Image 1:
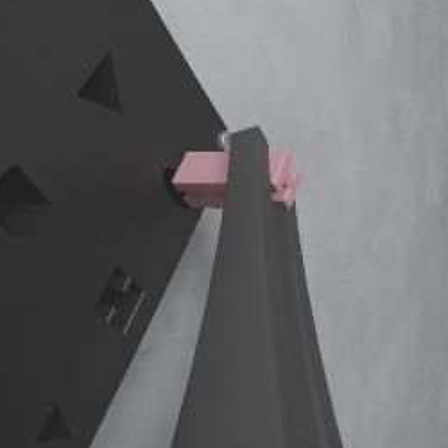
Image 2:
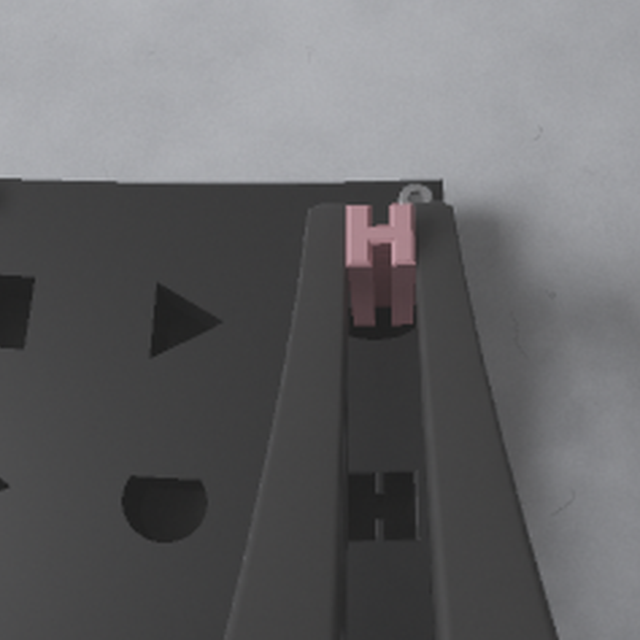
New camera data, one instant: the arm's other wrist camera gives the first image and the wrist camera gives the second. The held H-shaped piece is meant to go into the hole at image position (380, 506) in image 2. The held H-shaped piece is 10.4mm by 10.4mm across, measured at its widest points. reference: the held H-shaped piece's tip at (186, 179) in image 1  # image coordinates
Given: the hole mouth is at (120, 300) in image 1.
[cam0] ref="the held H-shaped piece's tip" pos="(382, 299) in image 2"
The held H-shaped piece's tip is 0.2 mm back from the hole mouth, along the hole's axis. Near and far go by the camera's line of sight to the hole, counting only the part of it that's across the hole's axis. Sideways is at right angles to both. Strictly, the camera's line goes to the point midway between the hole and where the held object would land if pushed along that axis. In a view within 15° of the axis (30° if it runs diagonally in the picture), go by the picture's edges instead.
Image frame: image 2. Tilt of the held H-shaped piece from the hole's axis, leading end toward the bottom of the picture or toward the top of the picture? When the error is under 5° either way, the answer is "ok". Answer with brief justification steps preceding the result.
Leading end at (382, 299)
20 mm back along its center line: (381, 257)
If it were straight, that would be at (381, 257)
The difference has a component of 0.0 px toward the top of the picture
At about 5.61 px/mm, that's 0.0 / 5.61 = 0.0 mm
Its tail end leans asin(0.0 / 20) = 0° that way
=> ok
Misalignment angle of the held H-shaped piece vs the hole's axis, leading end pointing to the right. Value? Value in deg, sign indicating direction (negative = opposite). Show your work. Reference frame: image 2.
Leading end at (382, 299)
20 mm back along its center line: (381, 257)
If it were straight, that would be at (381, 257)
The difference has a component of 0.0 px to the right
At about 6.19 px/mm, that's 0.0 / 6.19 = 0.0 mm
Its tail end leans asin(0.0 / 20) = 0° that way
=> 0
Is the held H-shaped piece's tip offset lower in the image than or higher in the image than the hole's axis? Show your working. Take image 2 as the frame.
Leading end at (382, 299), hole at (380, 506)
Gap along the axis ≈ 0.2 mm
Pushed straight in, it lands at (382, 299)
Its miss has a component of 206.8 px toward the top of the picture
Scale that way ≈ 5.43 px/mm
Offset = 206.8 / 5.43 = 38.1 mm
=> Higher
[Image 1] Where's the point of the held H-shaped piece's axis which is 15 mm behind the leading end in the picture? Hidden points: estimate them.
(235, 180)
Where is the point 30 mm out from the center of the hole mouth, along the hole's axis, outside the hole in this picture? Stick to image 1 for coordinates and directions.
(233, 318)
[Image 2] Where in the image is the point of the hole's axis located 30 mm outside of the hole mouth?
(377, 479)
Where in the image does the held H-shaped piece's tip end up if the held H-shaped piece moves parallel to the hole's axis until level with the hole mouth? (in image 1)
(186, 179)
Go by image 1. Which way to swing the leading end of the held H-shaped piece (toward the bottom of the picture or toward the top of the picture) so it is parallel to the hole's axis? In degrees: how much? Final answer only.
0°
